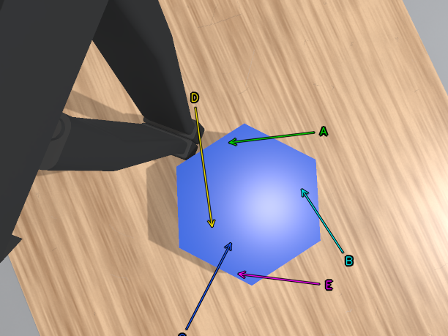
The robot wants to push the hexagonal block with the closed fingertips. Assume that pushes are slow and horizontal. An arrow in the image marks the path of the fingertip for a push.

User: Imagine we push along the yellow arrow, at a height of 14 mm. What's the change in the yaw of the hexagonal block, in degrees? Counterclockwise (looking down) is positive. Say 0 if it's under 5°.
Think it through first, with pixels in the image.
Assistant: The push goes from (195, 107) to (212, 226).
In the image, it goes mostly down.
The center of mass is at (250, 203).
The push's line passes left of the center of mass.
Pushing down, left of the center of mass, turns it counterclockwise.
Answer: 41
